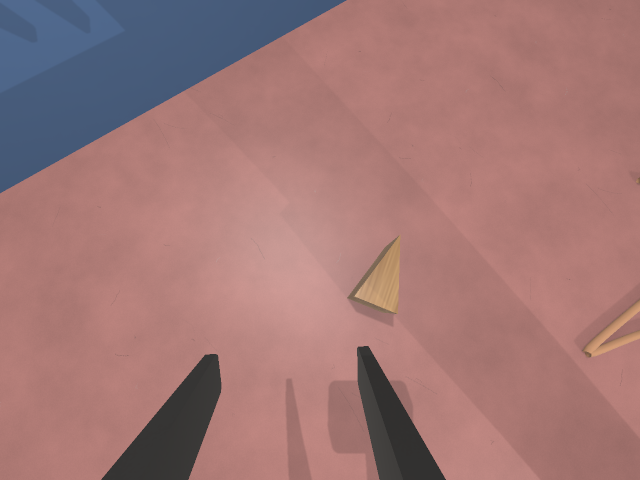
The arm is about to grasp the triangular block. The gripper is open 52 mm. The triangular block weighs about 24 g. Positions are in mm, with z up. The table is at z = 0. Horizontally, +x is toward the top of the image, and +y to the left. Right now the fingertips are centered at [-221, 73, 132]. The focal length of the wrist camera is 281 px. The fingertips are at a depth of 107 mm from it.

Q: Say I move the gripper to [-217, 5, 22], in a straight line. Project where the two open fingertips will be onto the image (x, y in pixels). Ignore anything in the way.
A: [355, 332] and [422, 329]

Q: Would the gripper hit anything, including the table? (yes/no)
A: no
